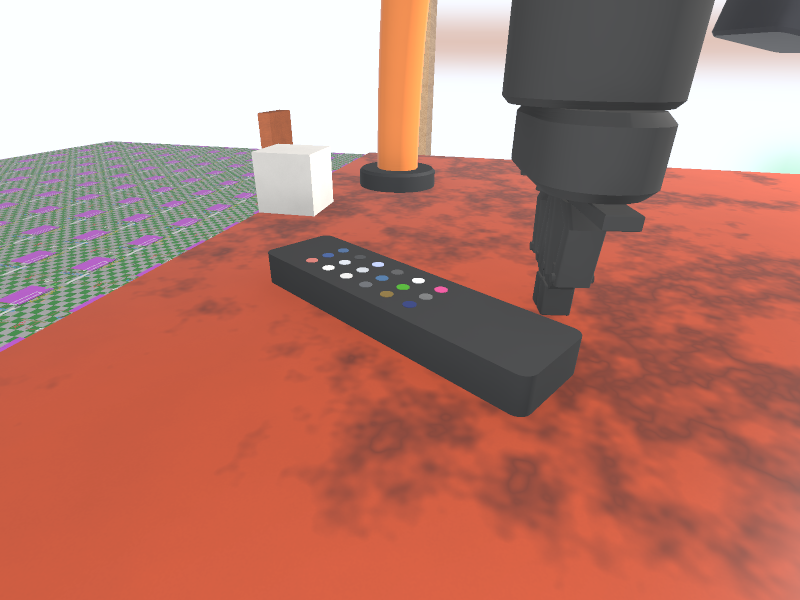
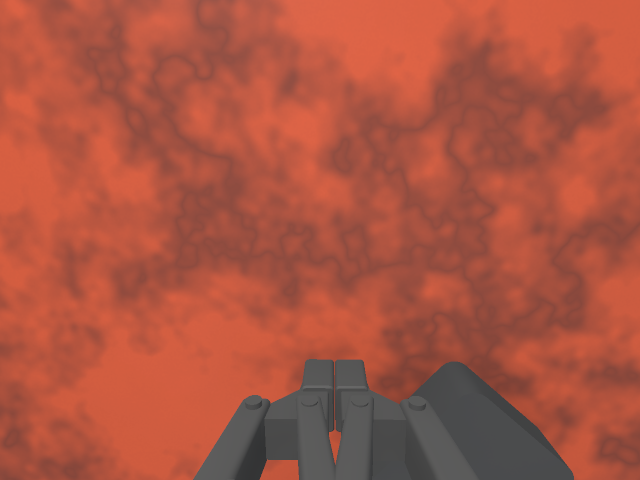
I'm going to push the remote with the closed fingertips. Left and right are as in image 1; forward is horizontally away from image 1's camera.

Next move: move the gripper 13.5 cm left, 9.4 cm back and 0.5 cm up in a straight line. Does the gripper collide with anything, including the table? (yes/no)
yes
